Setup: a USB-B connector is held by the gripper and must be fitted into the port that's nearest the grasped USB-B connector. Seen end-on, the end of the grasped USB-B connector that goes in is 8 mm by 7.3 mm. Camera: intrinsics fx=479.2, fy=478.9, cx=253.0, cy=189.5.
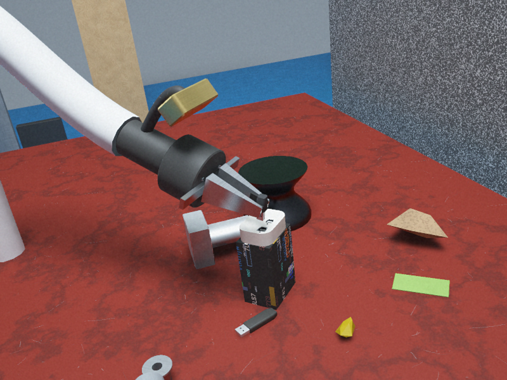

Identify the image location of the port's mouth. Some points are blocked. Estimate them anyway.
(262, 229)
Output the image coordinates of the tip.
(261, 218)
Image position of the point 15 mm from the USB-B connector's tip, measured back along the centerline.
(261, 207)
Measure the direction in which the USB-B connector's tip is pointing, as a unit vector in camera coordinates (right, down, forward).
[-0.04, 0.84, 0.54]
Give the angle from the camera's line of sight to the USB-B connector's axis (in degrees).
54.1°
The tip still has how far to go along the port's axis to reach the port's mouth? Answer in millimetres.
14 mm
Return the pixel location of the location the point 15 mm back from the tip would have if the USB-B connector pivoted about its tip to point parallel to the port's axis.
(259, 206)
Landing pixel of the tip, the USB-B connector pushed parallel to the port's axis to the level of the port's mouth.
(262, 229)
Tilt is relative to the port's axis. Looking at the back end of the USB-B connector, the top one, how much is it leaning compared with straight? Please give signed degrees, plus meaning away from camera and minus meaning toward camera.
-6.9°
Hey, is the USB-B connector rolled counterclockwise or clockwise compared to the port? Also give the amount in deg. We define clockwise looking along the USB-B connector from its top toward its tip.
Unclear from this view: somewhere between 23.0° clockwise and 41.0° counterclockwise. I'd look again from closer, or from another side.
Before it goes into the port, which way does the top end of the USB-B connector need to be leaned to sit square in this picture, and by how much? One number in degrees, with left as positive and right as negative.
8.1°
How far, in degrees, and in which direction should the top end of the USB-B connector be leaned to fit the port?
8.1° to the left
